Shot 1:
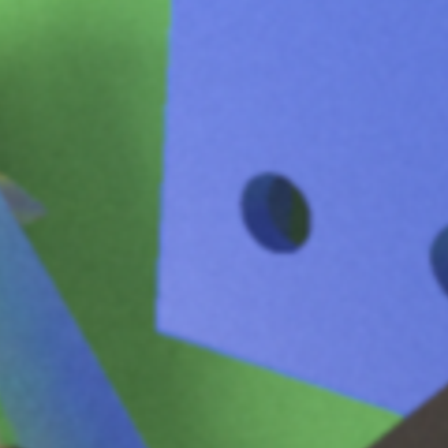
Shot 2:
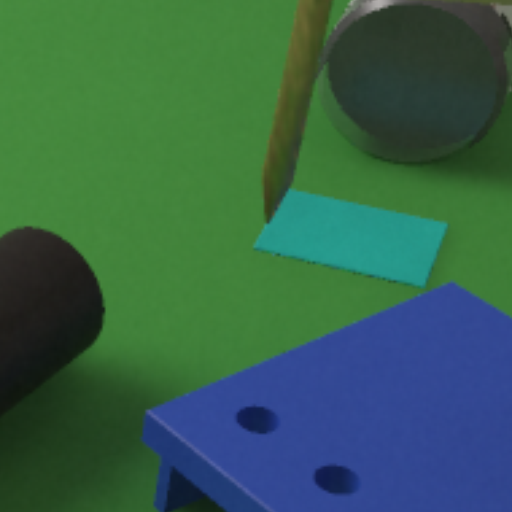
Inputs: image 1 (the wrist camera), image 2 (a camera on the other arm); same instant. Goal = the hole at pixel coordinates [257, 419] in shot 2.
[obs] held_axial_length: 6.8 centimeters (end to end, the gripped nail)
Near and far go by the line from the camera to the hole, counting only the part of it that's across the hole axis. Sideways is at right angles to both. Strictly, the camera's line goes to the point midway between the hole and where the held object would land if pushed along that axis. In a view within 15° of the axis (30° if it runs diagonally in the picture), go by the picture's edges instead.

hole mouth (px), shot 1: (275, 213)
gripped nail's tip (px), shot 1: (43, 211)
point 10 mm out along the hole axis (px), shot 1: (235, 220)
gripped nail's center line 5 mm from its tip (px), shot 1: (13, 207)
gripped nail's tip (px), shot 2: (267, 222)
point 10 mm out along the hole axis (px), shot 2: (266, 374)
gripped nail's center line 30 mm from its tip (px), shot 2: (305, 45)
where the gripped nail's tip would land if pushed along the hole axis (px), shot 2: (235, 398)
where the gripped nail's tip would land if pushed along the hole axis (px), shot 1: (214, 187)

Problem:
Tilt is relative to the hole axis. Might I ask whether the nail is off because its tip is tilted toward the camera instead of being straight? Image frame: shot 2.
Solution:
Yes

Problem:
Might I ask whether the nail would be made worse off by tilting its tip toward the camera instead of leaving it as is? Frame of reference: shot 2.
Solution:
Yes

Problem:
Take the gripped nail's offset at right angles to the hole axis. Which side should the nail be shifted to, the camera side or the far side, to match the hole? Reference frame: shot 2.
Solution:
The camera side, 5 mm.

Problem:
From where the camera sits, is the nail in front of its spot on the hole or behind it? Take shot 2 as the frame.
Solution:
behind

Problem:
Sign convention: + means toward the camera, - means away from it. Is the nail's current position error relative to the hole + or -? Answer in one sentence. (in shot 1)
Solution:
The error is -.

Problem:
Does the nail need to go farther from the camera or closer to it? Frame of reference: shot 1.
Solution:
Closer to the camera, by 6 mm.
